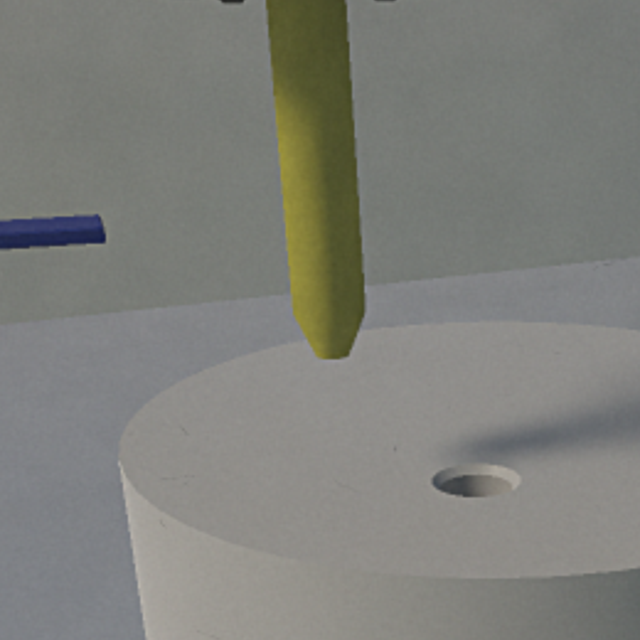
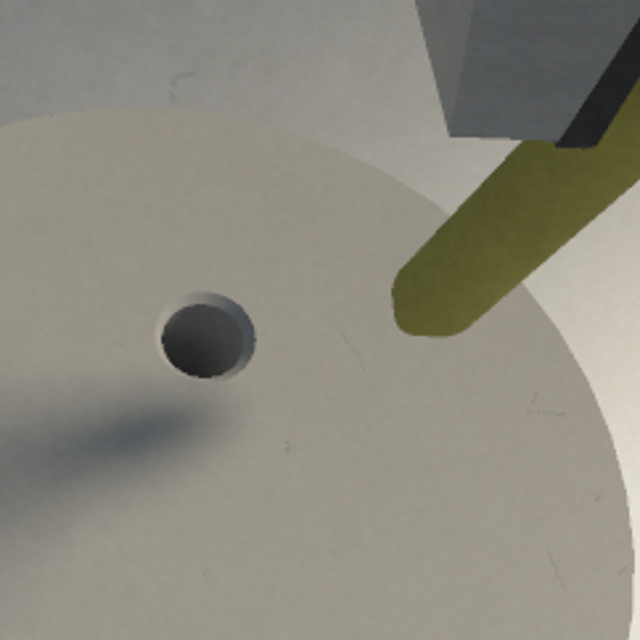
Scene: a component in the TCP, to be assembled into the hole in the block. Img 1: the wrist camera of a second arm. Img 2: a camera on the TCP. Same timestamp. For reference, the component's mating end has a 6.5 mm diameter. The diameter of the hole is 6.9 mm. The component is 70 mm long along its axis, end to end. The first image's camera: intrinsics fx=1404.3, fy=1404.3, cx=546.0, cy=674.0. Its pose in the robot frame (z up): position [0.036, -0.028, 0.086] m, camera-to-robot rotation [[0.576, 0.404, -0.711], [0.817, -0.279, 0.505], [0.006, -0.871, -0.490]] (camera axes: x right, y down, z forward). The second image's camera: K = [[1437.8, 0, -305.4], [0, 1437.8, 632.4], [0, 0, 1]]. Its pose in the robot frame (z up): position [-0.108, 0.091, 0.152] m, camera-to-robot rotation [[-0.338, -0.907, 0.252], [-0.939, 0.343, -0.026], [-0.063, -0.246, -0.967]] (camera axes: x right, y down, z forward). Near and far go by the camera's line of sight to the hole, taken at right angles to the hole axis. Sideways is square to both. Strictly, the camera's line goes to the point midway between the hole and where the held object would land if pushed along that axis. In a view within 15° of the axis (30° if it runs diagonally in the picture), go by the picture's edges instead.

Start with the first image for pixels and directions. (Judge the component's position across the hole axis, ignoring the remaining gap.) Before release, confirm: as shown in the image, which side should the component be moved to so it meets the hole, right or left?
Right

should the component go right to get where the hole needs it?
yes

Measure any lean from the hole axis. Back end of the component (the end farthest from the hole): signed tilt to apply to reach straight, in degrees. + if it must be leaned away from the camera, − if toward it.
-3°

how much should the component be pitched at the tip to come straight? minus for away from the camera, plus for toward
-3°

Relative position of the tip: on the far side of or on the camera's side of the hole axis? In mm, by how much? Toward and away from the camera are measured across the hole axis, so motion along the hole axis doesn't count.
2.3 mm to the far side
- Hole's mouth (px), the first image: (476, 480)
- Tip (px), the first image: (332, 355)
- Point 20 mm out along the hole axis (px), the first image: (471, 264)
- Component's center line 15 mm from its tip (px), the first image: (319, 181)
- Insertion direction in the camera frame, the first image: [-0.01, 0.87, 0.49]
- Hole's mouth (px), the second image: (205, 336)
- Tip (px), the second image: (414, 317)
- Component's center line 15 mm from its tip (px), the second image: (511, 224)
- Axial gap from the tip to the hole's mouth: 11.6 mm
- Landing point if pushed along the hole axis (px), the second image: (356, 380)
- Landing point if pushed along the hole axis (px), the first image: (341, 475)

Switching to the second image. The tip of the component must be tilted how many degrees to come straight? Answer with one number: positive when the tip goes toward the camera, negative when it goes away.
+3°

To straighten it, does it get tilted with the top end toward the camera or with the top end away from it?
Top away

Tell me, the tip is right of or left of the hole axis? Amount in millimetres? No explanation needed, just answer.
12.1 mm right
